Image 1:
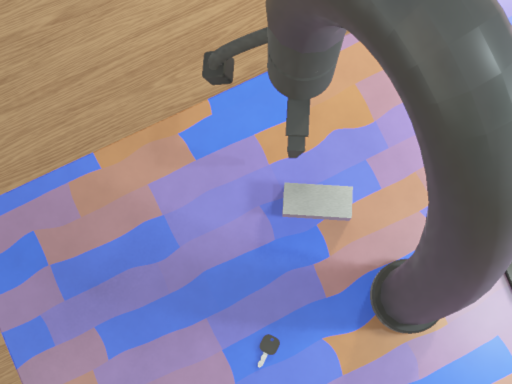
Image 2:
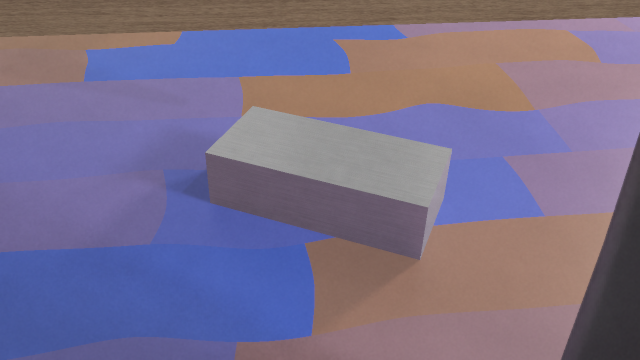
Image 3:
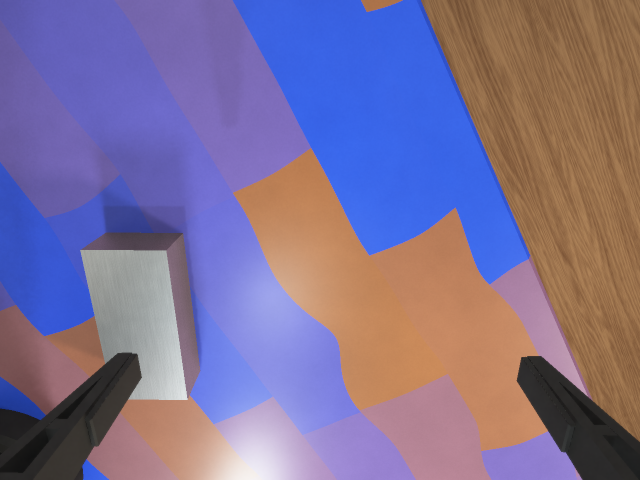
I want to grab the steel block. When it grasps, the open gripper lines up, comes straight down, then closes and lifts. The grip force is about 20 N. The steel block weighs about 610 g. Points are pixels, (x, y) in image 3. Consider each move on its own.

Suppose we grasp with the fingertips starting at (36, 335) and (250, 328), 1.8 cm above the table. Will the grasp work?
Yes.

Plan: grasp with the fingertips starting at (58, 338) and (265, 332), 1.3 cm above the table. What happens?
It's held firmly, and lifts cleanly.

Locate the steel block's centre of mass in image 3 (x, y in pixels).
(147, 317)
